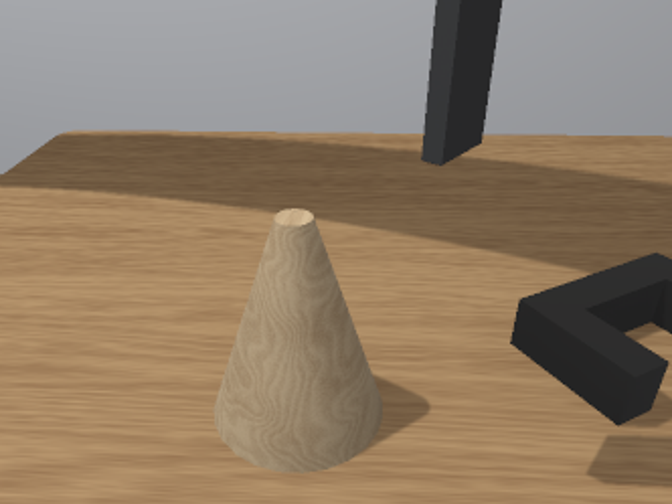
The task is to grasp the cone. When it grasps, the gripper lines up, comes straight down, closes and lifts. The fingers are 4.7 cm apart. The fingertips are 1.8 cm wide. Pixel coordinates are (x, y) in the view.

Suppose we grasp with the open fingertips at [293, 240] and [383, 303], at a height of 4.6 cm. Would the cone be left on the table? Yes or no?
Yes
